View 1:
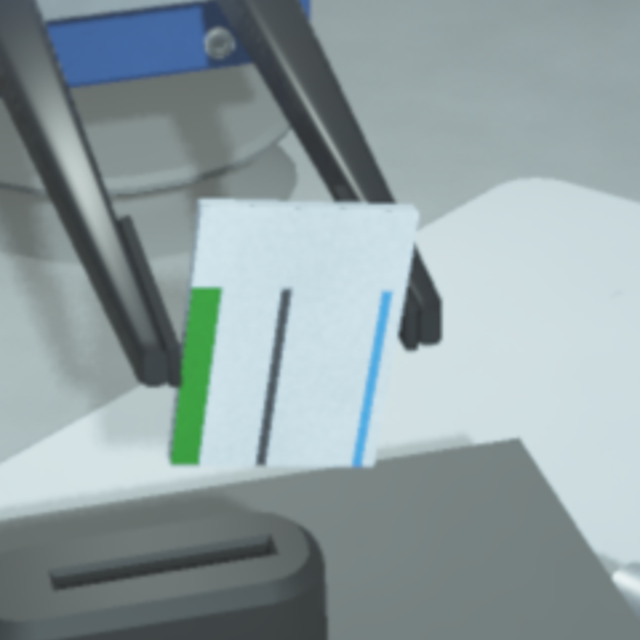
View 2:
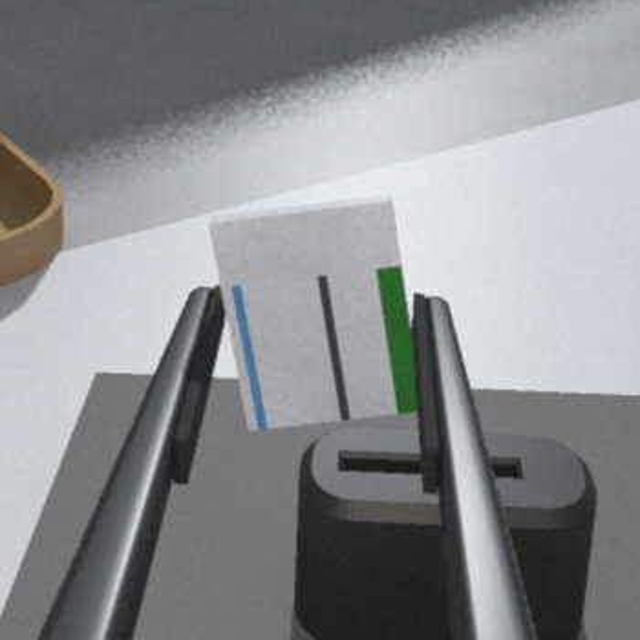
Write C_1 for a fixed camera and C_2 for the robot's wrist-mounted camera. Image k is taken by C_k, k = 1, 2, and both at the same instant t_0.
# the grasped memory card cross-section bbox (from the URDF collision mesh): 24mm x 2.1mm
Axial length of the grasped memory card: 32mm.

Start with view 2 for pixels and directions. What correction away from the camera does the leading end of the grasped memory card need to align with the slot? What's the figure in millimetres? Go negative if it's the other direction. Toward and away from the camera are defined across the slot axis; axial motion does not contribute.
3.6
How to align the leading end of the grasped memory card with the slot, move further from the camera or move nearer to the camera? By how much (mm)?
further, 3.6 mm
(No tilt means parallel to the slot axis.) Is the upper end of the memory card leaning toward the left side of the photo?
Yes
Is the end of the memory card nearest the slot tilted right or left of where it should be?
right
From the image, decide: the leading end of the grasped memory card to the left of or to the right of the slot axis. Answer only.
left
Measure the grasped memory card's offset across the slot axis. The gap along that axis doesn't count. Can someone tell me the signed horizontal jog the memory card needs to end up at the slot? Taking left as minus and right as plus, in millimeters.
+13.6 mm
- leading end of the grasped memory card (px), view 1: (270, 462)
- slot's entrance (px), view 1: (163, 562)
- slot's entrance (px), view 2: (429, 464)
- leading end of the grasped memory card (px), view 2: (335, 417)
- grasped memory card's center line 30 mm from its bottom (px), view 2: (302, 222)
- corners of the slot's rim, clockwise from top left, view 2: (343, 453), (515, 460), (518, 475), (342, 467)
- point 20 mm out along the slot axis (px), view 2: (439, 341)
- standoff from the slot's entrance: 9.3 mm
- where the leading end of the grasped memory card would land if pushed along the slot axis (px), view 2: (333, 474)
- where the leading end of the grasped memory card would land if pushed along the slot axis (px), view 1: (274, 529)
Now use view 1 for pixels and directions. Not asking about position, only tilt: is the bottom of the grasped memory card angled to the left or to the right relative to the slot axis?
left
